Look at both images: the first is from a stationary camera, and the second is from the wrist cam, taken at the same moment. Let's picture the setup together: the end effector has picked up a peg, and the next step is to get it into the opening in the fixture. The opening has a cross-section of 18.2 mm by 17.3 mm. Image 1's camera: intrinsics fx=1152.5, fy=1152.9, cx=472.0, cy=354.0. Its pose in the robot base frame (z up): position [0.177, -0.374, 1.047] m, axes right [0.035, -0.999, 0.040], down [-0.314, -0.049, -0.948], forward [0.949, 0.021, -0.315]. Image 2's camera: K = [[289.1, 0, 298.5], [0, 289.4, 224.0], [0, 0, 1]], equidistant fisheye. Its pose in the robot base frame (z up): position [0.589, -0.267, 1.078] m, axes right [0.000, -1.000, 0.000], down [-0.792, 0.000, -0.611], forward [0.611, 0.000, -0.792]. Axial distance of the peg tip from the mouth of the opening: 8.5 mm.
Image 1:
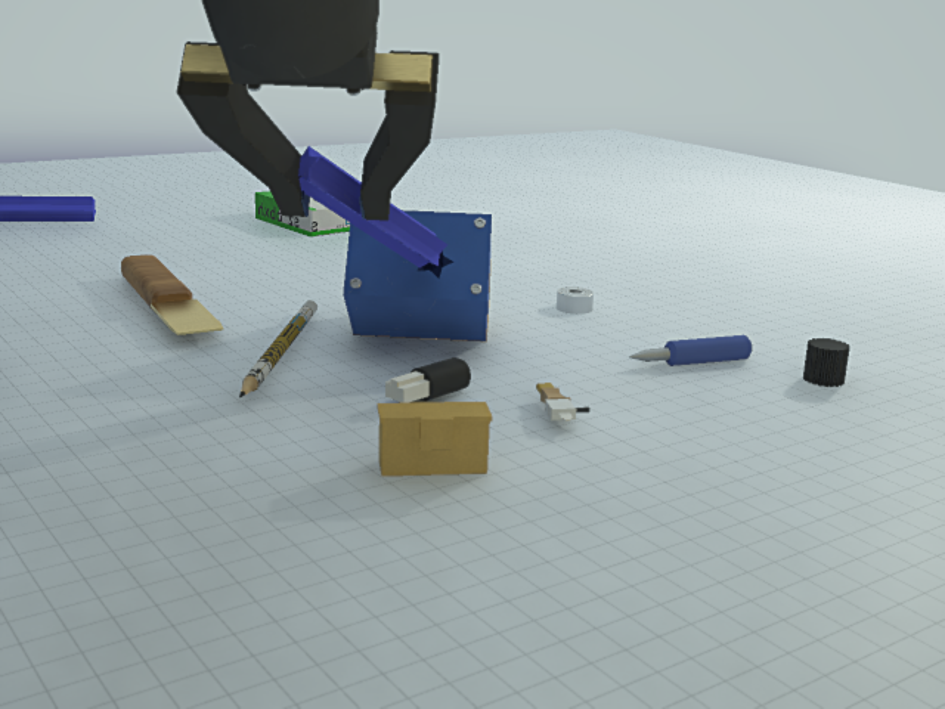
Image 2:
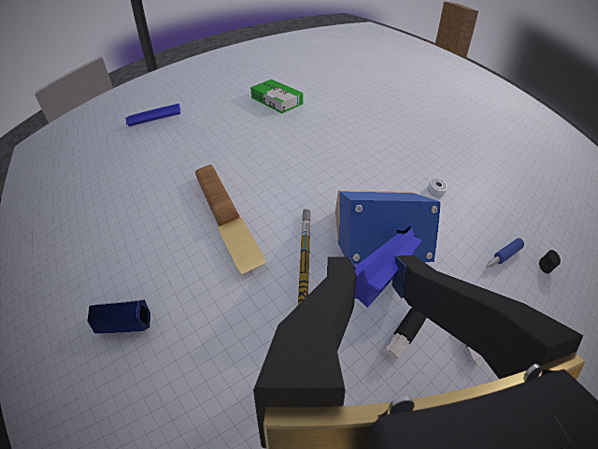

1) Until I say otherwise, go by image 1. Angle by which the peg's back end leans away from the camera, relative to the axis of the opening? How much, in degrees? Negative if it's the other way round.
6
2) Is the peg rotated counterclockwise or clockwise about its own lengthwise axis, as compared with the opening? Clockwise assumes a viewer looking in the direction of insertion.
Counterclockwise
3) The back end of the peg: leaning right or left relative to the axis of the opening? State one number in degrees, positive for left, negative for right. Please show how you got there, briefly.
Leading end at (432, 252)
50 mm back along its center line: (363, 205)
If it were straight, that would be at (428, 199)
The difference has a component of 66.3 px left
At about 2.37 px/mm, that's 66.3 / 2.37 = 28.0 mm
Its back end leans asin(28.0 / 50) = 34° that way, so its leading end points right
=> 34
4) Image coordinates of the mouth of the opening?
(433, 260)
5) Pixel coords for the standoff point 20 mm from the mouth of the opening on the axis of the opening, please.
(432, 241)
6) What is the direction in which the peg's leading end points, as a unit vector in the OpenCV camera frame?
[0.57, 0.33, 0.75]
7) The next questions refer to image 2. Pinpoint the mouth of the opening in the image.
(405, 237)
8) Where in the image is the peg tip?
(409, 240)
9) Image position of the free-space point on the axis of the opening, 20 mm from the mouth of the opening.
(416, 245)
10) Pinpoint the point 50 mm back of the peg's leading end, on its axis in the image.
(387, 262)
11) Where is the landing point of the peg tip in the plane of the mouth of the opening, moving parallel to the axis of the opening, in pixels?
(404, 237)
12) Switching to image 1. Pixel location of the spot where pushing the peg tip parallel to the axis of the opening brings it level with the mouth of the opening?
(433, 260)
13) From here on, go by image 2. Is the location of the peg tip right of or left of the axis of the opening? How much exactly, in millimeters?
Left, 0.4 mm
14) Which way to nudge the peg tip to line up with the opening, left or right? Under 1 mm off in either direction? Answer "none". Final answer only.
none
